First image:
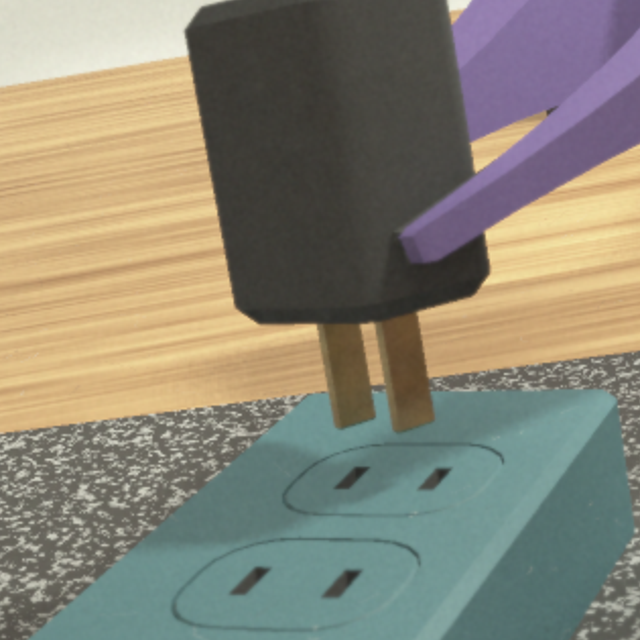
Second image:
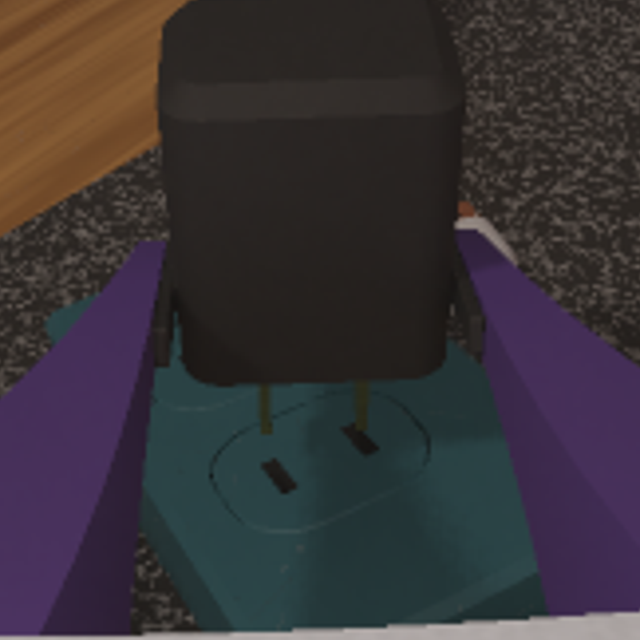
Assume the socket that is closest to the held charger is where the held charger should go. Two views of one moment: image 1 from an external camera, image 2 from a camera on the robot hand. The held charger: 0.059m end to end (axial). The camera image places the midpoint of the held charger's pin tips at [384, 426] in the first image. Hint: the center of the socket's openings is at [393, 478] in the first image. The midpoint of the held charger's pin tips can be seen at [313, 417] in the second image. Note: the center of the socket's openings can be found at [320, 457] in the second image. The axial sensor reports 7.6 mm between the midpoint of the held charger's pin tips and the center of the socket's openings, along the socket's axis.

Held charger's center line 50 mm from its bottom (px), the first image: [321, 57]
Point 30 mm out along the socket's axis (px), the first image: [354, 270]
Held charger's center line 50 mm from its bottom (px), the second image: [309, 104]
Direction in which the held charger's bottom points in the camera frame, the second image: [0.03, 0.74, 0.68]
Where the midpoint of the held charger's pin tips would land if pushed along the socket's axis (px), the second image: [320, 458]
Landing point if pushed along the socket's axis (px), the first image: [394, 477]

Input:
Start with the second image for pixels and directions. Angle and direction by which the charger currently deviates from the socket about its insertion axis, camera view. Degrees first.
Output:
25° clockwise

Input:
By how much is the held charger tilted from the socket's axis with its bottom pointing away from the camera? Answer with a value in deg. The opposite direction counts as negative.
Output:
7

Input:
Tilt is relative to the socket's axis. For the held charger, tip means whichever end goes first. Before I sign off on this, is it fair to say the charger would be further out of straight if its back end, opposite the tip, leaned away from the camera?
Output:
No
